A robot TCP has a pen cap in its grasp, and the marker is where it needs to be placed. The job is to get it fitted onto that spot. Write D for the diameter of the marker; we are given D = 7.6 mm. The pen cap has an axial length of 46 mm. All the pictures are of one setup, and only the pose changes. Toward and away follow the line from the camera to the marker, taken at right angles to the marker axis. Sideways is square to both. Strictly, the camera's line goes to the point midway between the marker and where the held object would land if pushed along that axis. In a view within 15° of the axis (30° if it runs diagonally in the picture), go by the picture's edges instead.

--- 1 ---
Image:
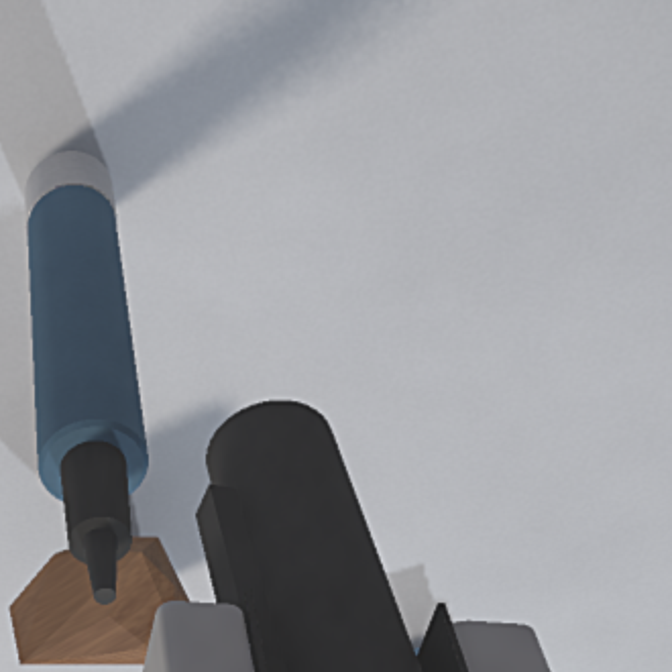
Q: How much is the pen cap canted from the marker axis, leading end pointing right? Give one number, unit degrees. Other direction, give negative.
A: -2
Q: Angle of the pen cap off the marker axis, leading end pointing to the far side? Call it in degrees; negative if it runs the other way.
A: -1
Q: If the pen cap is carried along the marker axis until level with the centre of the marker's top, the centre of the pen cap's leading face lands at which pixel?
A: [268, 447]

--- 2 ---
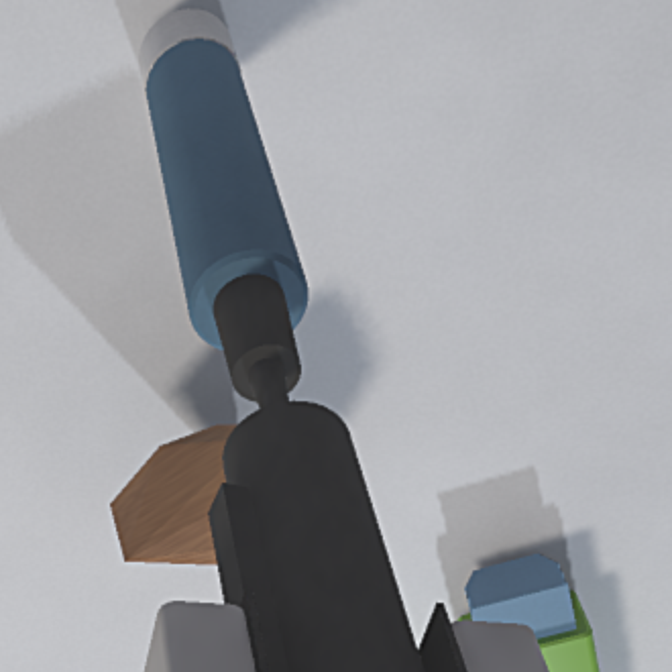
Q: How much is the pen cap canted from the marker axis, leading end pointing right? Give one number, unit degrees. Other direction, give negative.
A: 0
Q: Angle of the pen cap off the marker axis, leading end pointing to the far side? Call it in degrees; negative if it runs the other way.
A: 0
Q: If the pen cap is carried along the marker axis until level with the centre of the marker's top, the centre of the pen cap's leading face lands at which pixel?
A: [279, 425]

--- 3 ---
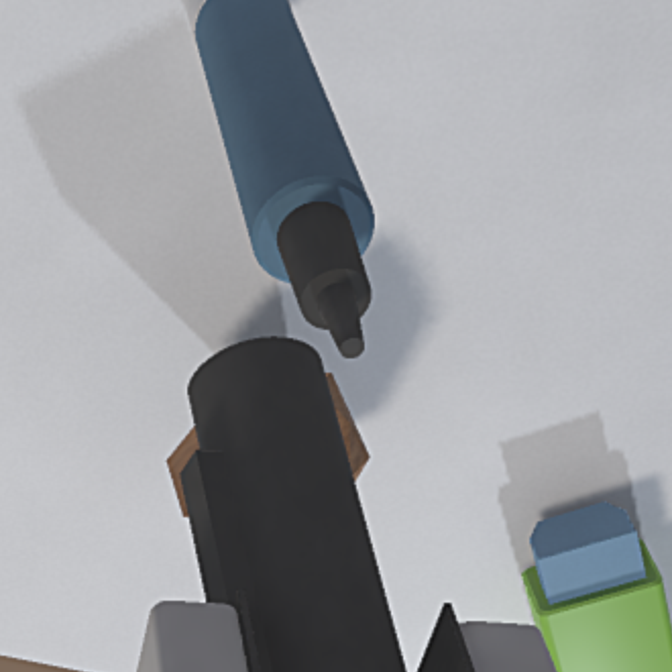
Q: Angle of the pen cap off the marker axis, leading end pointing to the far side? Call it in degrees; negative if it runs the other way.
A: -21
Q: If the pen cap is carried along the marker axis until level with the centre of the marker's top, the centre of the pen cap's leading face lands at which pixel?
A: [240, 324]

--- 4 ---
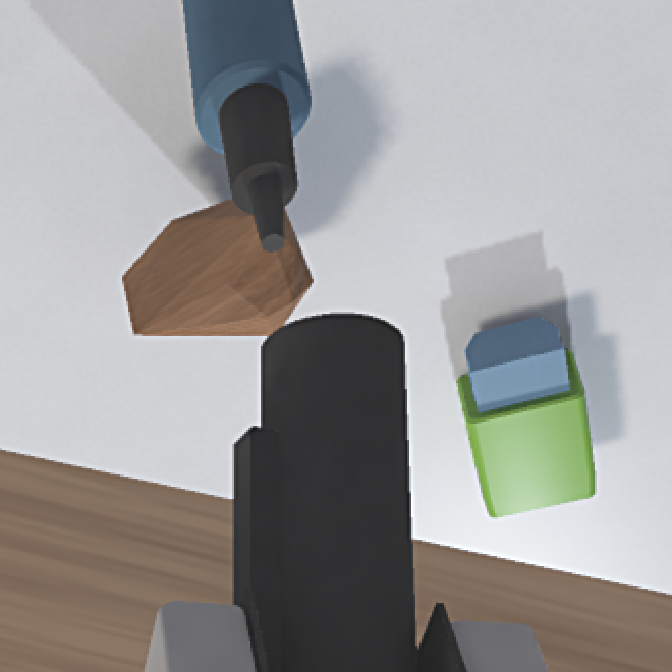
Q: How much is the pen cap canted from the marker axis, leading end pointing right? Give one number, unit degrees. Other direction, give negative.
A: +7
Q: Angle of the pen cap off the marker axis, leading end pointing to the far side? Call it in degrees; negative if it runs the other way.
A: -18
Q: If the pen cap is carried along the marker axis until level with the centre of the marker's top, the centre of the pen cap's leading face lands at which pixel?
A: [297, 149]

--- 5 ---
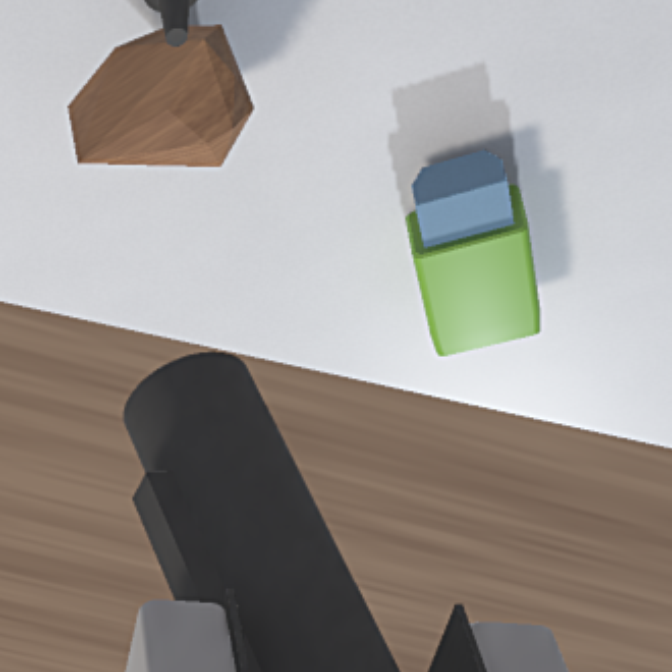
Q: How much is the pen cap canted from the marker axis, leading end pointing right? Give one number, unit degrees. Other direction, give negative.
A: -17
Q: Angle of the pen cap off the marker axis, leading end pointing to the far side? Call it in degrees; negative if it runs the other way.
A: -5
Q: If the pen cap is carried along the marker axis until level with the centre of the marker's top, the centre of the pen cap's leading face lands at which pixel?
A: [162, 54]

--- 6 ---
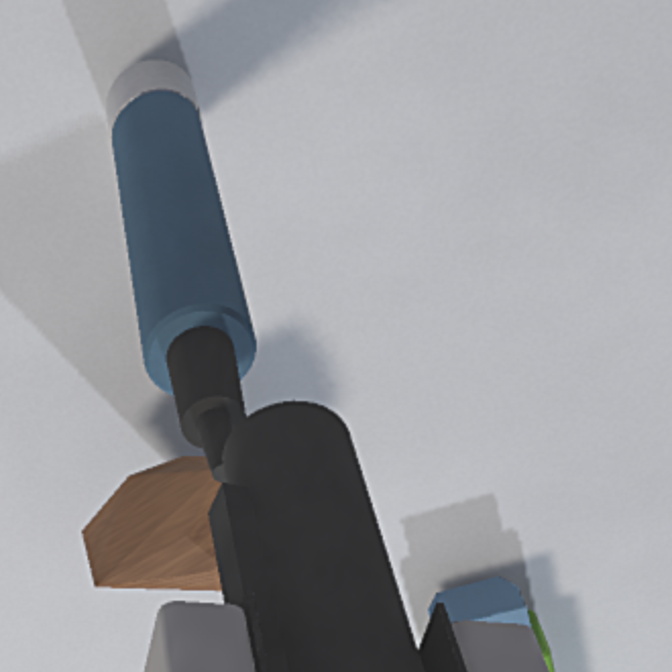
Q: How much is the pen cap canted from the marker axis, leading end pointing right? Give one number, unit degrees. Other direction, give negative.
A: 0
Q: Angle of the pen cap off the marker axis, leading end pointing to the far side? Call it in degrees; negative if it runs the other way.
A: 0
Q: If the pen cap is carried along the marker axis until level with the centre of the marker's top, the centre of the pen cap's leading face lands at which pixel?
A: [273, 403]

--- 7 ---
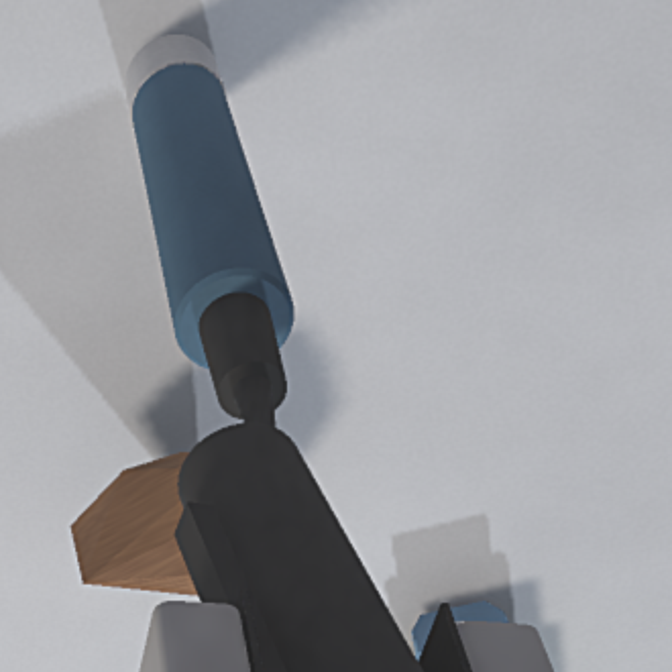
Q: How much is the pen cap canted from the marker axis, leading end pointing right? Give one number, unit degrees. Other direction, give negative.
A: -7
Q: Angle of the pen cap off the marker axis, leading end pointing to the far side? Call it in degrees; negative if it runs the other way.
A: +2
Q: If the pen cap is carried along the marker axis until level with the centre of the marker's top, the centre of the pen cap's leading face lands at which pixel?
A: [235, 461]

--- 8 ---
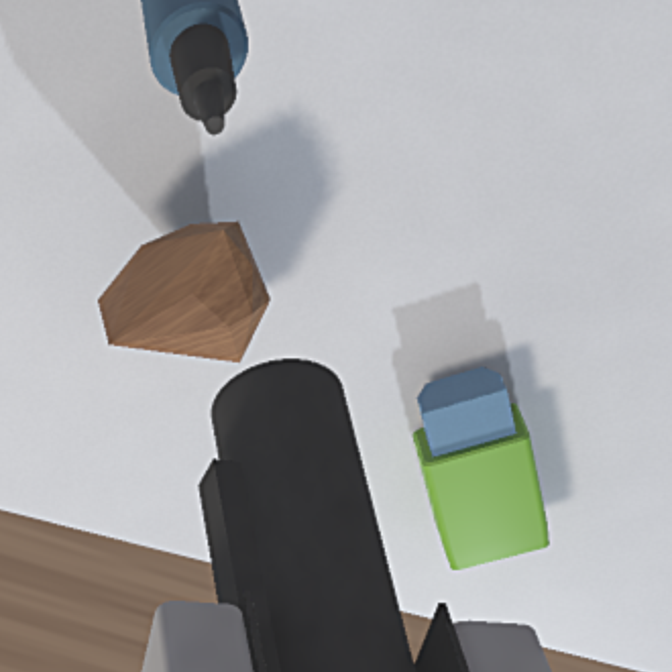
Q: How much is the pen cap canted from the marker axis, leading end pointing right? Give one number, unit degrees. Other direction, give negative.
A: 0
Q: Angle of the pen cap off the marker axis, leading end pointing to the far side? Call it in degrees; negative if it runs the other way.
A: -13
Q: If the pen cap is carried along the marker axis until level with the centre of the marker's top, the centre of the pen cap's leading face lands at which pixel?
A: [218, 135]
